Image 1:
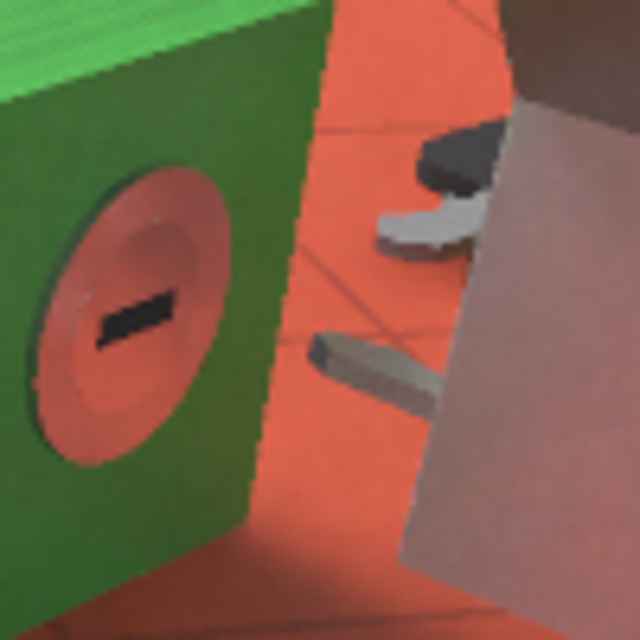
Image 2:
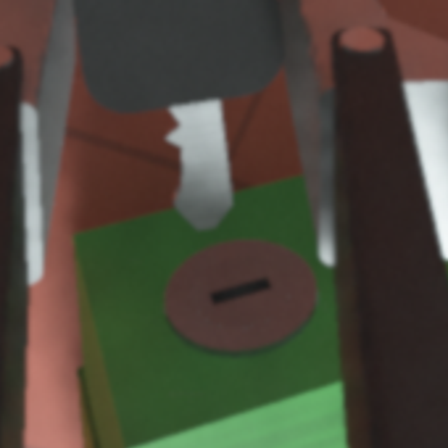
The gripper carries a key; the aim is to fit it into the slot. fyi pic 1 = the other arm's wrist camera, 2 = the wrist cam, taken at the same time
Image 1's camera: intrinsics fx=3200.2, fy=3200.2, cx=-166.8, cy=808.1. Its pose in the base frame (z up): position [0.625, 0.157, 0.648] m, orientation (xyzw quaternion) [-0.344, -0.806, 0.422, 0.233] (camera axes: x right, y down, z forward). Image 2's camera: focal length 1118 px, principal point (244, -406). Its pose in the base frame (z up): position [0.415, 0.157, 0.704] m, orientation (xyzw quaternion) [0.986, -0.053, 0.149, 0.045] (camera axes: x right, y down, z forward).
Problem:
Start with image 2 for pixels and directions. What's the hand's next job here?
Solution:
Swing the key's back end 3° to the right, pivoting on its tip. Turn it 13° anticlockwise, as seen from its back end. Shift the key 4.2 mm to the right and 2.3 mm away from the viewer. Then push it straight in.
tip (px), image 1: (318, 344)
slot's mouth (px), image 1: (136, 318)
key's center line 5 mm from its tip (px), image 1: (379, 370)
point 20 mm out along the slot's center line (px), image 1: (370, 417)
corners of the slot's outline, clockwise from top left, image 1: (99, 317), (176, 286), (171, 319), (95, 350)
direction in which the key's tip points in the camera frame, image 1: [-0.76, -0.43, 0.49]
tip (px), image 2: (206, 224)
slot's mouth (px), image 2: (240, 291)
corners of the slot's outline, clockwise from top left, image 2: (208, 293), (267, 276), (272, 288), (213, 305)
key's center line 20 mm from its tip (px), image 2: (188, 87)
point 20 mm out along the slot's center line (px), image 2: (231, 159)
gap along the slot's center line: 12.2 mm
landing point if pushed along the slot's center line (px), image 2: (212, 305)
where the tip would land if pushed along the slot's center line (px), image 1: (178, 286)
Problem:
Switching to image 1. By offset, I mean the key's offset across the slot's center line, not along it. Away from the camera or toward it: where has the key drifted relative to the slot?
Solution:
Away from it
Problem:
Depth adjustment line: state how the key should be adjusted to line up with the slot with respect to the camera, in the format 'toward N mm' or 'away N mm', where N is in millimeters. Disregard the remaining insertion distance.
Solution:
toward 3.6 mm
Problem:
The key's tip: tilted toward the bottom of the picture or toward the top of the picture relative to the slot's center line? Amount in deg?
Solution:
1° up
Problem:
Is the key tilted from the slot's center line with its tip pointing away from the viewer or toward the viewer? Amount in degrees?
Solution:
3° toward
